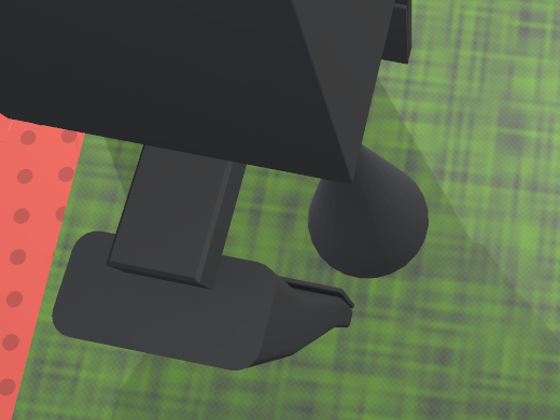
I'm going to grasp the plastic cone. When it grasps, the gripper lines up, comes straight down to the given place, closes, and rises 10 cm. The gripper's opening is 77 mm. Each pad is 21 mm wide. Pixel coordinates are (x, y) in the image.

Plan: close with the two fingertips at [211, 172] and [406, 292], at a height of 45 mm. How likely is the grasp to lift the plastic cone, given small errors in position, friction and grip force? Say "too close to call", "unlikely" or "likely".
unlikely
